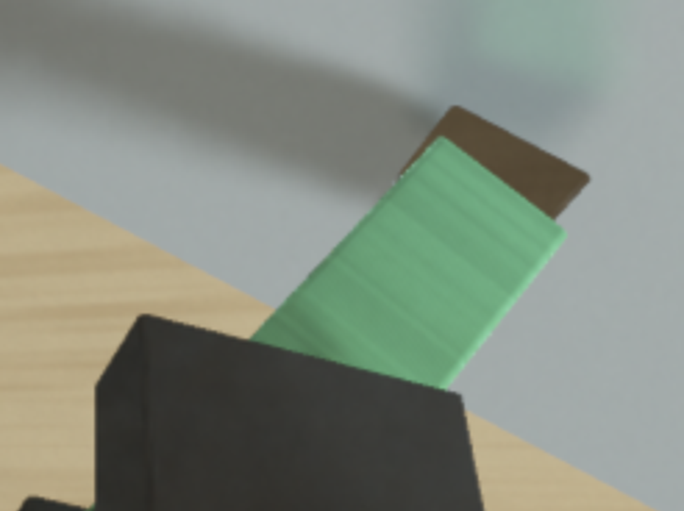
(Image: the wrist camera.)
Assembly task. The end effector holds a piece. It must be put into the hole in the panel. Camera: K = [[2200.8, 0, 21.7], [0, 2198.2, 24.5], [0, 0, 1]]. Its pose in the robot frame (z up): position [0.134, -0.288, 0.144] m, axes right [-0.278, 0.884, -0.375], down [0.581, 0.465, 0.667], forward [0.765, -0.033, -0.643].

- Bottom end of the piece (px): (467, 232)
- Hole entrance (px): (489, 181)
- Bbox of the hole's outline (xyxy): [389, 102, 594, 255]
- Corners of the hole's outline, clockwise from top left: (453, 102), (594, 176), (523, 255), (389, 185)
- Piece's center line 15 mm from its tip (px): (376, 337)
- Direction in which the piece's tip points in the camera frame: [0.56, -0.41, 0.72]
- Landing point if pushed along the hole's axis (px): (489, 167)
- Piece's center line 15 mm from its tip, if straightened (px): (414, 390)
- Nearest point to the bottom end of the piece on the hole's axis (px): (467, 247)

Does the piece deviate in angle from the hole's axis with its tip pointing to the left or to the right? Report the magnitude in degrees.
Right, 13.5 degrees

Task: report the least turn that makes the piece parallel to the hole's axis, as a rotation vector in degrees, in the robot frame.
[-16, 9, 0]

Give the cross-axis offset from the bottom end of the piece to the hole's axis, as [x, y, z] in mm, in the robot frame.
[1.4, 0.7, 0.0]

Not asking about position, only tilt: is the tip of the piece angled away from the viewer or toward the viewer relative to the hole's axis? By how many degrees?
Away, 12.9 degrees

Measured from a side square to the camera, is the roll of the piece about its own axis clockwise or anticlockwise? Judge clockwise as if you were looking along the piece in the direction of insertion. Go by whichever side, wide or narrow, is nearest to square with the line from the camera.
Anticlockwise

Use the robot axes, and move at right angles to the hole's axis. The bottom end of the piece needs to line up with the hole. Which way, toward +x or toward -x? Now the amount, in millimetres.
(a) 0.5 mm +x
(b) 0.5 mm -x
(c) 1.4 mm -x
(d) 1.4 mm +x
d

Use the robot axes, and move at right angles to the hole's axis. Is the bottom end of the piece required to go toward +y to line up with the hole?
Yes

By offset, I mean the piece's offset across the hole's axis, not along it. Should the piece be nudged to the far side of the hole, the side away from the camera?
Yes

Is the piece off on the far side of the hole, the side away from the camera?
No
